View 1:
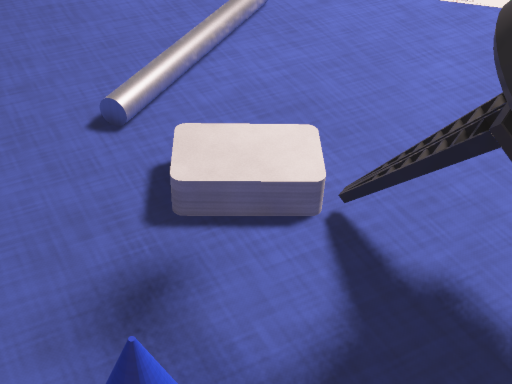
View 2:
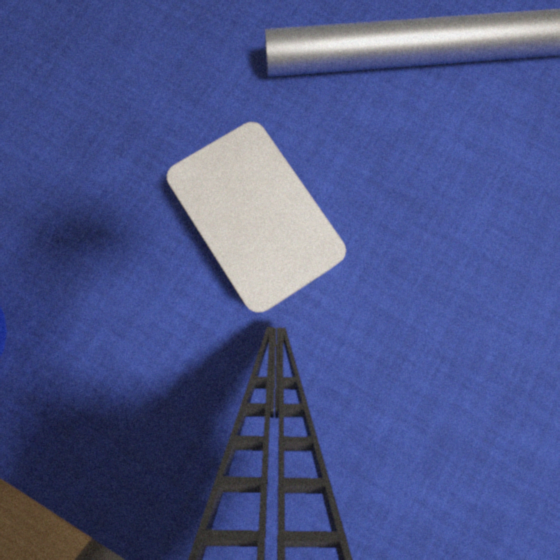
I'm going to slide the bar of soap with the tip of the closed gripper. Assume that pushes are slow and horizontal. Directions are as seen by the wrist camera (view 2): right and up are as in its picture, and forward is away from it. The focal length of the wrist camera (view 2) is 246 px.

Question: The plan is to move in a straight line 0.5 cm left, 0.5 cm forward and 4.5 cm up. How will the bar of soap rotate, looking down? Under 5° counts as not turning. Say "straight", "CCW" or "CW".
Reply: straight
